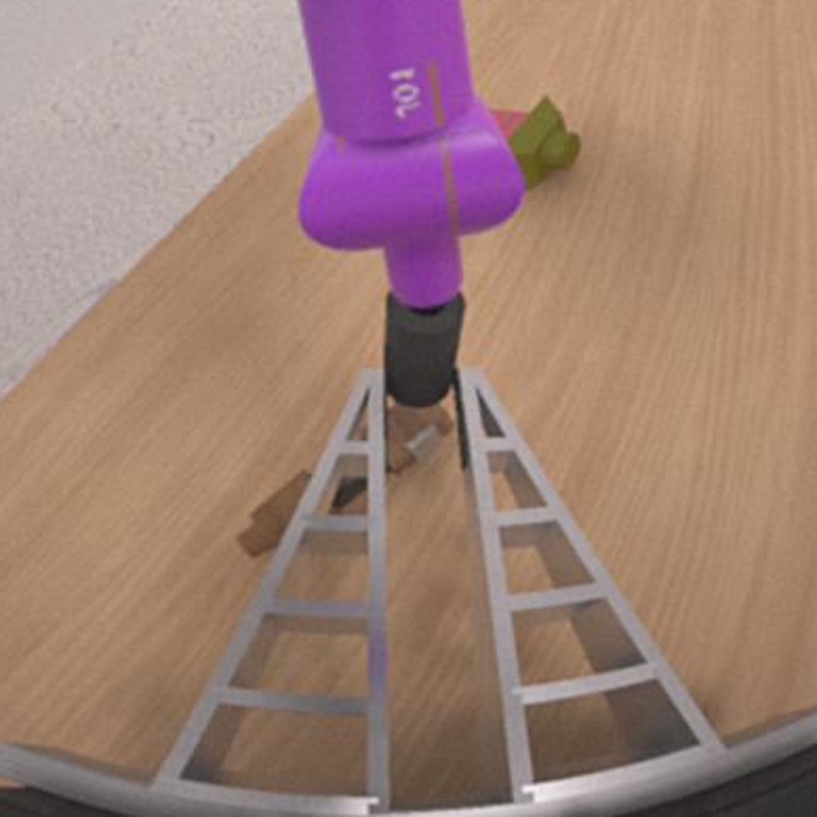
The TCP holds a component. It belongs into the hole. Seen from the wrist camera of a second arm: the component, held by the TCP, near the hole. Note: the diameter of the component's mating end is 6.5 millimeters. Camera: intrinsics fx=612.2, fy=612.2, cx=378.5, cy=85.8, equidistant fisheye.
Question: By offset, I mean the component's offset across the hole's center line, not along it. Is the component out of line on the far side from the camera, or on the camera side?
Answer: On the camera side, 38 mm.
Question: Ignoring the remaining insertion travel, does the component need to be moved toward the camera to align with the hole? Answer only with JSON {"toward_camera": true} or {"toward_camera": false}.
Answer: {"toward_camera": false}
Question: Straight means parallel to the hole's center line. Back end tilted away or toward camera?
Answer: away
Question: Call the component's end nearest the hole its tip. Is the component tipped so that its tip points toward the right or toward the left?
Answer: Its tip points toward the right.
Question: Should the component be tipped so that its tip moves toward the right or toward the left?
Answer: Its tip should move toward the left.
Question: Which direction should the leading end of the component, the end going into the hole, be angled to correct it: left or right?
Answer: left
